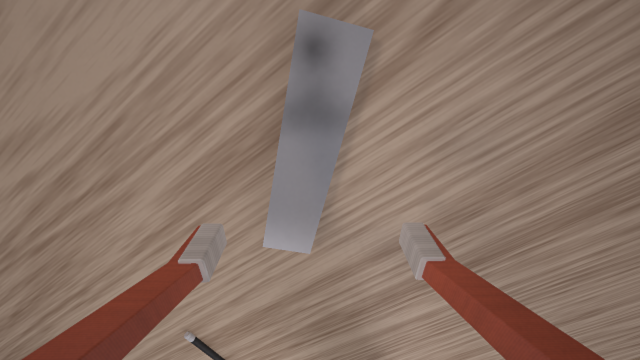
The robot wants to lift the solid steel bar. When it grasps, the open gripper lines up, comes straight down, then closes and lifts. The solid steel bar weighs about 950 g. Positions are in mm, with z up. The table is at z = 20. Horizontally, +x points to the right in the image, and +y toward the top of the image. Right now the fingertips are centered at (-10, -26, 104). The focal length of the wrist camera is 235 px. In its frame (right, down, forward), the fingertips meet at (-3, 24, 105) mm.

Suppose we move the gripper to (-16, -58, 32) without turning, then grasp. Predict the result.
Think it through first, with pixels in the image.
Open fingertips: (256, 202) and (355, 201)
Their height above the table: 12 mm
Way in: clear.
The fingers overlap it by 7 mm from their tips.
Width at the pads: 41 mm
Once gripped, the pads press on it about 10° from head-on.
Weight: about 950 g
Center of mass: (306, 157), 37 mm horizontally from the middle of where it's gripped
That's more twist than the pads can resist.
Answer: It swings in the fingers, since they grip too far from its center of mass.
